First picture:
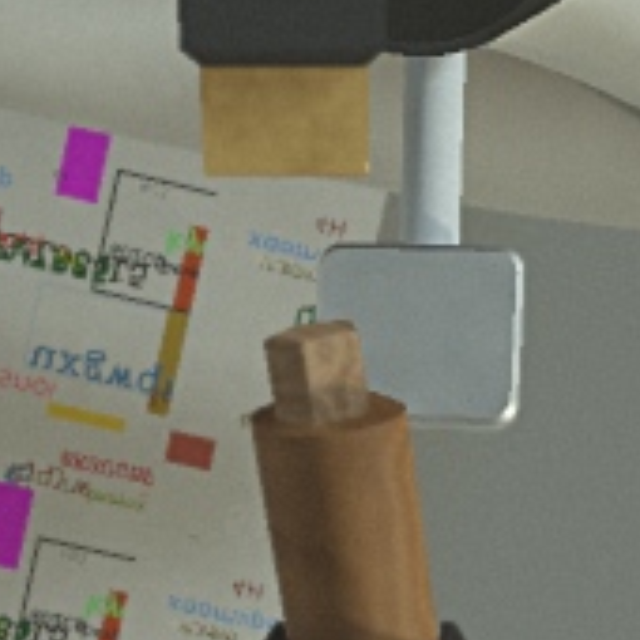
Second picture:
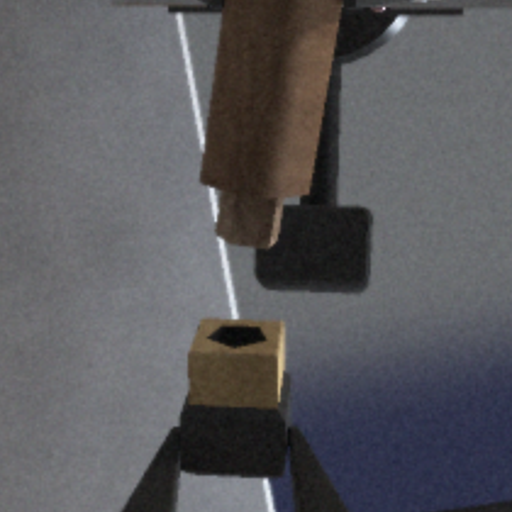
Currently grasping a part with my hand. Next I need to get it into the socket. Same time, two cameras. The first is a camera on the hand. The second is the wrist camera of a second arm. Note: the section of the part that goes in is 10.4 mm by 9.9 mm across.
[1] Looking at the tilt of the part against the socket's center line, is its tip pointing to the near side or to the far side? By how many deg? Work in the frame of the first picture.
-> Far side, 6°
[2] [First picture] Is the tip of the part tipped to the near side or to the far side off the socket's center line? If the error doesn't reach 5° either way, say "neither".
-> Far side
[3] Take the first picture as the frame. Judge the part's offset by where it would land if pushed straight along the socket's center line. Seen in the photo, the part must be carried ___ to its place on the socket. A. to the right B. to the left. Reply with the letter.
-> B
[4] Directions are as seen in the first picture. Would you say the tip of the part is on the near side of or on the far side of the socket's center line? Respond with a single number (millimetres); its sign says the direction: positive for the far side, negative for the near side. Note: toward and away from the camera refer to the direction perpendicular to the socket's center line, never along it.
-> 4
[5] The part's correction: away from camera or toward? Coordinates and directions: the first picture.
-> Toward the camera.
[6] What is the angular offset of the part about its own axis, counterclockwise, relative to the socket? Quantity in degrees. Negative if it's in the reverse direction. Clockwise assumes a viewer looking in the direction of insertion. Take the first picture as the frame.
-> -26
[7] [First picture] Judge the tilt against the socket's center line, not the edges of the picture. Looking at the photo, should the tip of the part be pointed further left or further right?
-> It should be pointed further right.
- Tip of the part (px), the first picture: (313, 330)
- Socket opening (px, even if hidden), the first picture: (290, 160)
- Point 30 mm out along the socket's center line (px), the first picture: (296, 446)
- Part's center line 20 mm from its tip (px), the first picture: (341, 509)
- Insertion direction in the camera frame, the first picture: [-0.01, -0.90, -0.44]
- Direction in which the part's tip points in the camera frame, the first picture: [-0.15, -0.93, -0.34]
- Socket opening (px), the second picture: (237, 335)
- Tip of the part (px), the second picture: (246, 241)
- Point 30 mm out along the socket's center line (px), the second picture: (237, 164)
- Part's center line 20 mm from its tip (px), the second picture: (266, 116)
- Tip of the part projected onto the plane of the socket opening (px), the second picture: (246, 345)
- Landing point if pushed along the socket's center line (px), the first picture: (311, 152)
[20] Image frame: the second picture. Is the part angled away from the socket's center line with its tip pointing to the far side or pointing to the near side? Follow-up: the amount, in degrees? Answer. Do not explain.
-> Near side, 5°
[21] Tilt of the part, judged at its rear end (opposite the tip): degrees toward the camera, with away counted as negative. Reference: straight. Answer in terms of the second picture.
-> -5°
